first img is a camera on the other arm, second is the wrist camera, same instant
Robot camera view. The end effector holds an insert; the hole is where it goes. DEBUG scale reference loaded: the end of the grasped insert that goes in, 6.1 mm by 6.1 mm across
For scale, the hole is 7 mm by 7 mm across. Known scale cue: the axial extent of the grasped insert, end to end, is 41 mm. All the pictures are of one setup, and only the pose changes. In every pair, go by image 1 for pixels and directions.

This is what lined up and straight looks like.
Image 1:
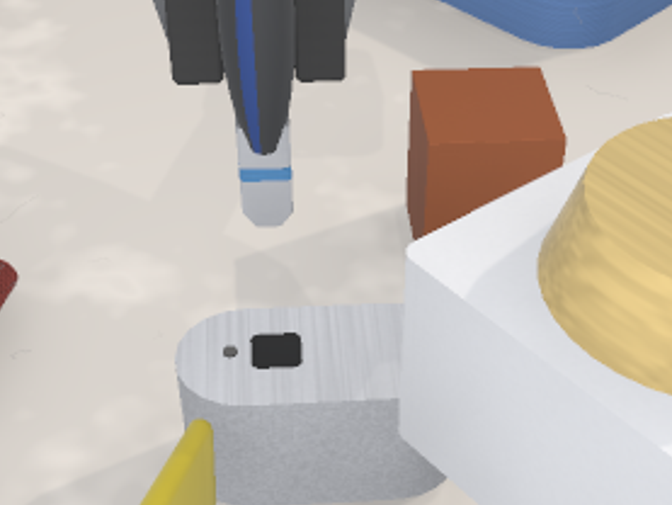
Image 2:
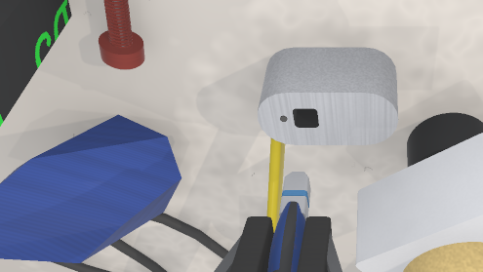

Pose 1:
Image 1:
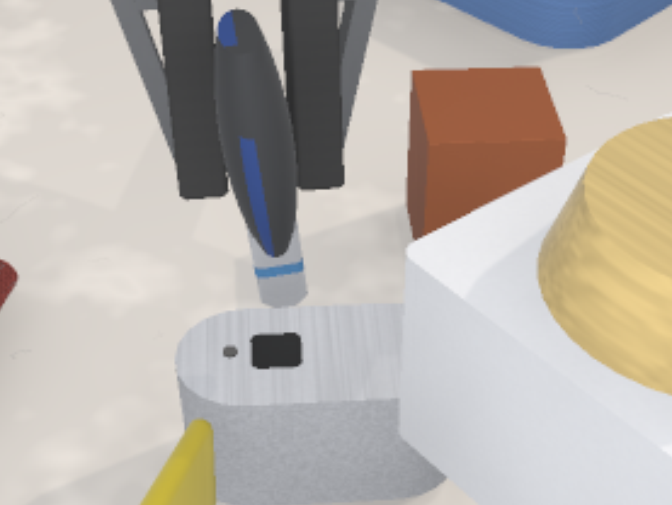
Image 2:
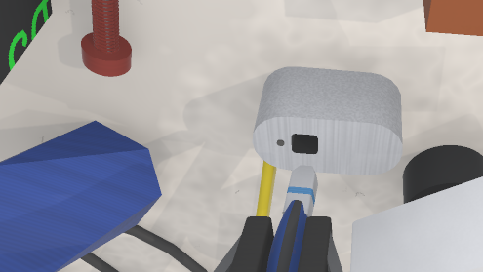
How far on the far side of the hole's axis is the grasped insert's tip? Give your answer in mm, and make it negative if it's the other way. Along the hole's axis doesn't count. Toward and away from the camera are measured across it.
0
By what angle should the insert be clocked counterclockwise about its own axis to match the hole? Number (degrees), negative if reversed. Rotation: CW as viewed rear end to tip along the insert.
-5.2
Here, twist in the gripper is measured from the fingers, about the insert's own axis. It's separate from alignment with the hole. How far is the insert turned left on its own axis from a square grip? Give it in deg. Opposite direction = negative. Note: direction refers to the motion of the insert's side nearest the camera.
-0.4
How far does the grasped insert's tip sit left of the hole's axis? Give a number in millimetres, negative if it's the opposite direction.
-1
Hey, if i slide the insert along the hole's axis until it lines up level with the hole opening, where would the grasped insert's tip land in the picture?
[286, 349]
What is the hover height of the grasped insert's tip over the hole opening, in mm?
9 mm

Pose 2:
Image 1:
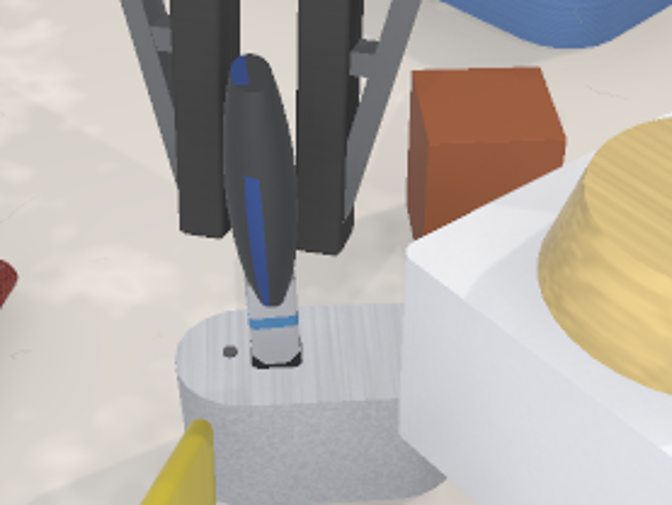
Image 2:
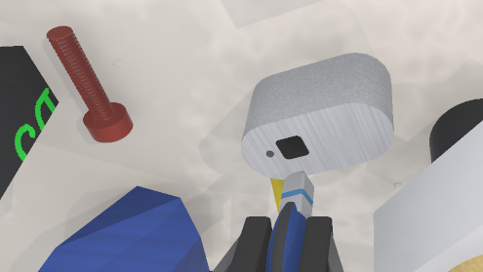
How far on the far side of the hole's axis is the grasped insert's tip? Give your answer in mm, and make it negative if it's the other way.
-6
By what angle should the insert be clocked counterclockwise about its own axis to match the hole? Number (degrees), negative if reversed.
-3.5
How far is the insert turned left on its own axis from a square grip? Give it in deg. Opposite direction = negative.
-20.8
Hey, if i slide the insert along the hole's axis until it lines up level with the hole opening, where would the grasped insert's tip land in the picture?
[277, 379]
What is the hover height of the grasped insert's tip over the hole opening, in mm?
5 mm

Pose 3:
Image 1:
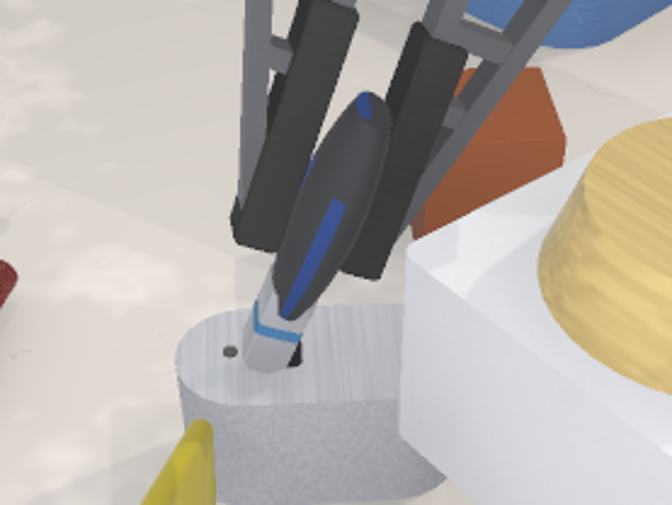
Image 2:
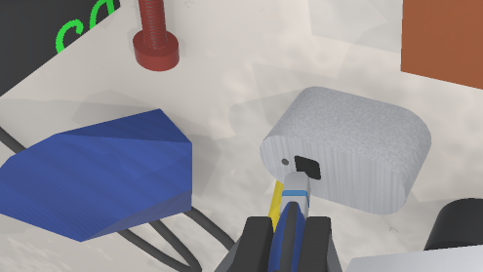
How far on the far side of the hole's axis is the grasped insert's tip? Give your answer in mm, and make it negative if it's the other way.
-3
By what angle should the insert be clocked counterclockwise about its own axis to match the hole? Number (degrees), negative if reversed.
0.0
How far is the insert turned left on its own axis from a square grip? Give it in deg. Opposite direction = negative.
0.0
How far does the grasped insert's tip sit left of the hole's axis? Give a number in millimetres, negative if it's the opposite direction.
3
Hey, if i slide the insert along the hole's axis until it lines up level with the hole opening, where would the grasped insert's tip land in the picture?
[258, 367]
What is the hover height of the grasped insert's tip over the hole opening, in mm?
1 mm
